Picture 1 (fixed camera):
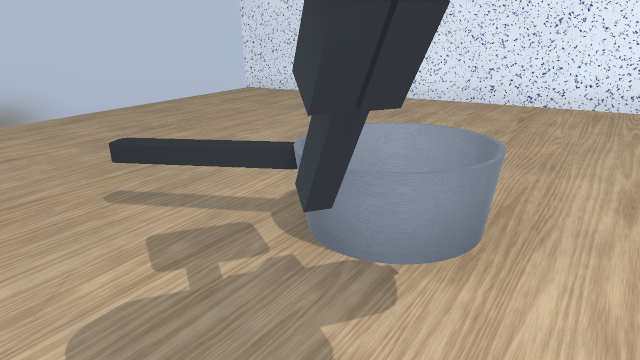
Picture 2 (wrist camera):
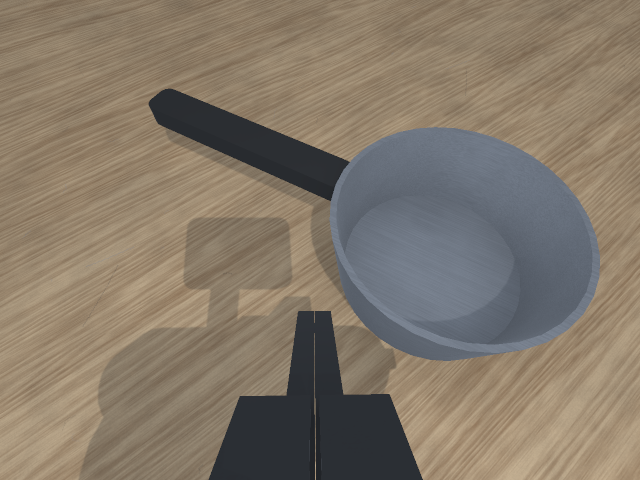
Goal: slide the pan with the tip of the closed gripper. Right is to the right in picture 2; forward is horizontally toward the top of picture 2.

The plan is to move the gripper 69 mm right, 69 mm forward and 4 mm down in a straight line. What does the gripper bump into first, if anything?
The pan
